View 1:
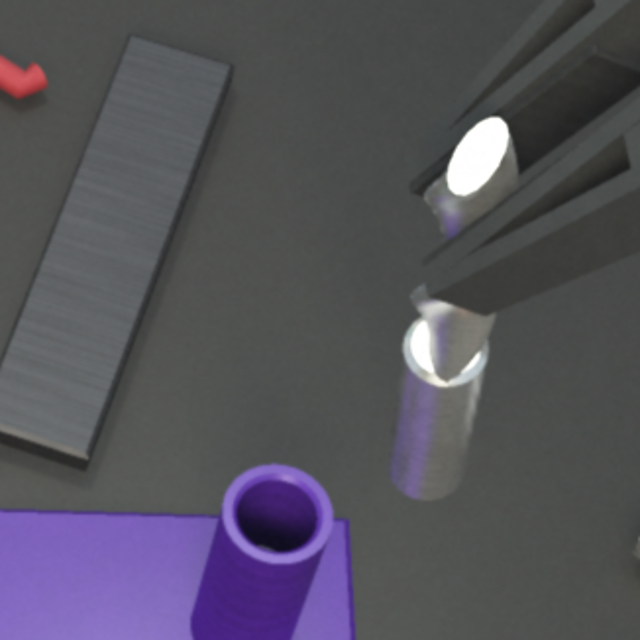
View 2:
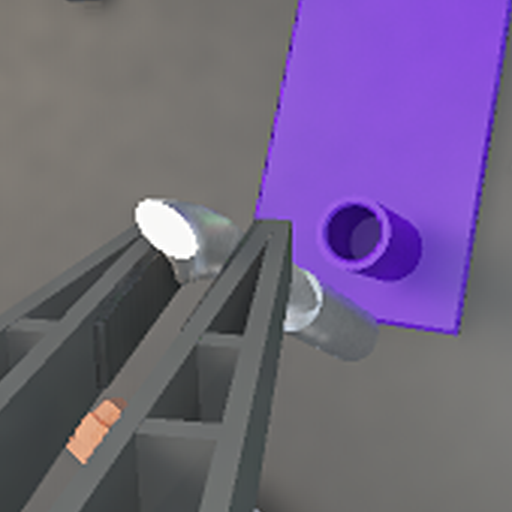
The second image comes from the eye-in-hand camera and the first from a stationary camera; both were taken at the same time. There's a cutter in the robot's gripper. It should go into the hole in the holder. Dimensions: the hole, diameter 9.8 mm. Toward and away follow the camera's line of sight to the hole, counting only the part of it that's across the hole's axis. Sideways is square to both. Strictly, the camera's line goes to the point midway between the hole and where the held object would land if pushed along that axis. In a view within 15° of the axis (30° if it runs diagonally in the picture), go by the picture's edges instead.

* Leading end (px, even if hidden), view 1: (425, 468)
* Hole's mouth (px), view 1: (277, 513)
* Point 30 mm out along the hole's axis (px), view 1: (316, 395)
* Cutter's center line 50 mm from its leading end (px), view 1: (457, 281)
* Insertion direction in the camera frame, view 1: [-0.01, 0.45, 0.89]
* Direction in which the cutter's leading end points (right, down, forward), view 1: [0.12, 0.39, 0.91]
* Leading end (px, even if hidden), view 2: (353, 335)
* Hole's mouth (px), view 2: (352, 232)
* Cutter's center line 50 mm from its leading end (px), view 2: (251, 277)
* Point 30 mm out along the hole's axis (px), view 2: (307, 212)
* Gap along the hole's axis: 4.3 mm
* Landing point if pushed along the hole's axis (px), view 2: (359, 335)
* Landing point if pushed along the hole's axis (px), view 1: (419, 484)
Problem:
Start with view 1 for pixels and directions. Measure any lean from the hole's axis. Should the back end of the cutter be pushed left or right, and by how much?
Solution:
Right, 5.3°
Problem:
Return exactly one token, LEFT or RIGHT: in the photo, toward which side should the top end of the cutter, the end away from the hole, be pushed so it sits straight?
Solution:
RIGHT
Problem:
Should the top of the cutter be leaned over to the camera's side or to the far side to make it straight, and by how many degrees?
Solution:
To the far side, 6.3 degrees.
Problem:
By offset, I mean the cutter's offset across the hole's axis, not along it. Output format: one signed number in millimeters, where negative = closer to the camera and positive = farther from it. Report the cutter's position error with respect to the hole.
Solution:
10.4
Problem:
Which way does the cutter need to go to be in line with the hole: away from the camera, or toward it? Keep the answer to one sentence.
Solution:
It needs to go toward the camera.
